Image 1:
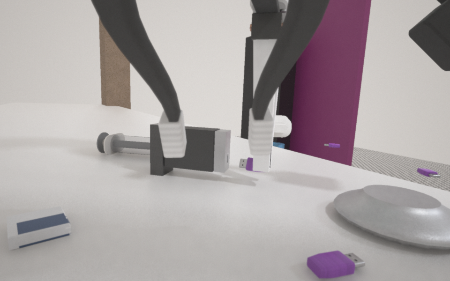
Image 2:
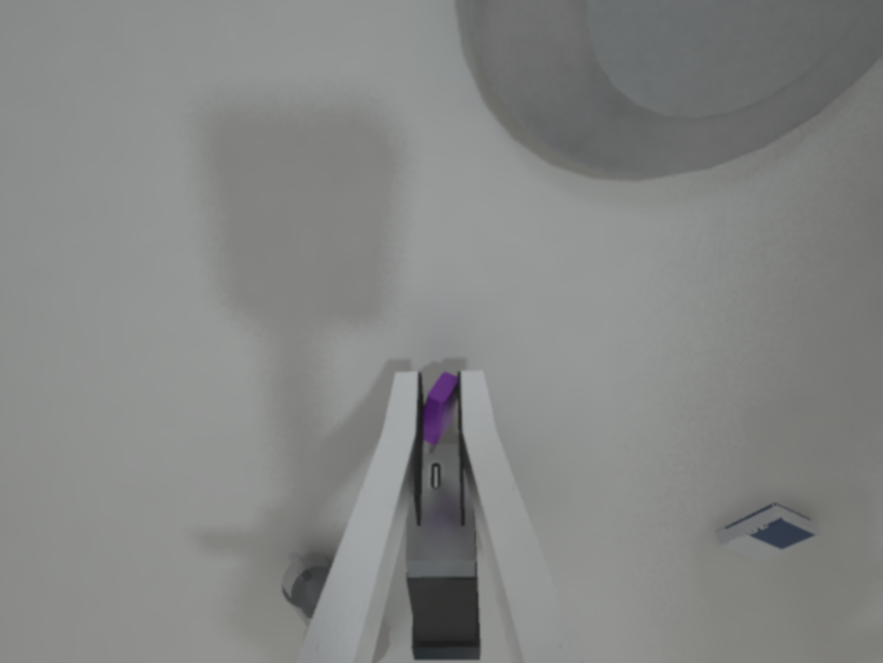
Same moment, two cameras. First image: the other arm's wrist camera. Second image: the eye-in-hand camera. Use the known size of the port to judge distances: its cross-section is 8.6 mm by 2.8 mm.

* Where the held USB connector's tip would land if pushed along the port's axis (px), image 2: (434, 466)
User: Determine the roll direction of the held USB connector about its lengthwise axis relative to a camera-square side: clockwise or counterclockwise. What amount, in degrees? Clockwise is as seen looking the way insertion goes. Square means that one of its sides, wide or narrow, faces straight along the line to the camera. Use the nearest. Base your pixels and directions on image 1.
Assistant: Unclear from this view: probably between 23.0° clockwise and 27.0° counterclockwise. I'd look again from closer, or from another side.
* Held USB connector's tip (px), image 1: (239, 162)
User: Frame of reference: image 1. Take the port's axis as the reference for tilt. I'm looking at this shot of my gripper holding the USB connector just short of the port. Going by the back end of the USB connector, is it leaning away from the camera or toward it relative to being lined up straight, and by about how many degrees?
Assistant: Toward the camera, 8.2°
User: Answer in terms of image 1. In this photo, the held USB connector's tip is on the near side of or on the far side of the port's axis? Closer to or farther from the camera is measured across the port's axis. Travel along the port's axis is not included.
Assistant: Far side
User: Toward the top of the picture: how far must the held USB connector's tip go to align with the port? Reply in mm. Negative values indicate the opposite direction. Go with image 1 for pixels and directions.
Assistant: 3.0
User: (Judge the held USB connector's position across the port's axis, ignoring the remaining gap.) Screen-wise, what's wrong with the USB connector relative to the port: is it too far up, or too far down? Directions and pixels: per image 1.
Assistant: It's too far down on the screen.
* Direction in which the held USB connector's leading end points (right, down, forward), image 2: [-0.11, 0.71, 0.70]
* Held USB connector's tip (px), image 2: (433, 443)
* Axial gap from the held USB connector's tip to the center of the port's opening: 11.3 mm
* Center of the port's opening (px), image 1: (227, 158)
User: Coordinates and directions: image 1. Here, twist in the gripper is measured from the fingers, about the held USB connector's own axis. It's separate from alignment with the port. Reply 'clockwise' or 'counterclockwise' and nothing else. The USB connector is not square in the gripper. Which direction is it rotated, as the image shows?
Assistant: clockwise
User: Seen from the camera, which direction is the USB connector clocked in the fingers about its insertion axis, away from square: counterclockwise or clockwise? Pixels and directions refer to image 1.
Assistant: clockwise
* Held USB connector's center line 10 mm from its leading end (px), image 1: (250, 164)
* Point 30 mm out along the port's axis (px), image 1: (260, 161)
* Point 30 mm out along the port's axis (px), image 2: (431, 409)
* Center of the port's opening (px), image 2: (435, 475)
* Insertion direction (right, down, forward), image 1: [-0.97, -0.08, 0.24]
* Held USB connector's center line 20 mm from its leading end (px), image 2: (441, 397)
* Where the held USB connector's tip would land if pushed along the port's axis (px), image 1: (227, 161)
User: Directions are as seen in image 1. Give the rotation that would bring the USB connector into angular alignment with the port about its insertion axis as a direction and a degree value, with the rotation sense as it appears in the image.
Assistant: anticlockwise 26.2 deg
